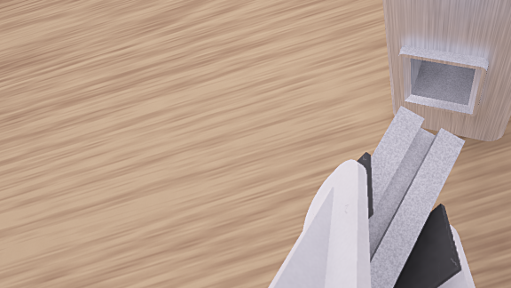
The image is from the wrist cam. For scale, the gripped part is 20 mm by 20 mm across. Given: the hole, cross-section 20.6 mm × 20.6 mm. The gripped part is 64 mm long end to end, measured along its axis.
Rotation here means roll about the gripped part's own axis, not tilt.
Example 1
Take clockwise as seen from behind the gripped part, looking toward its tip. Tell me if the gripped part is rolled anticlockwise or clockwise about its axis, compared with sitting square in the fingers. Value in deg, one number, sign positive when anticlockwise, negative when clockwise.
24

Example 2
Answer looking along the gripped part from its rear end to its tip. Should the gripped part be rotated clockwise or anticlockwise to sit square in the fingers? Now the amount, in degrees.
Clockwise, 24°

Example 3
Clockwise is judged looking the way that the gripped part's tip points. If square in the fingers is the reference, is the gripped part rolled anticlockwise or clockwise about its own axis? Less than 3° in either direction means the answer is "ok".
Anticlockwise

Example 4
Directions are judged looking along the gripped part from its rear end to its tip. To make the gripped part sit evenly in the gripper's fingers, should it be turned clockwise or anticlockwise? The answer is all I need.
Clockwise
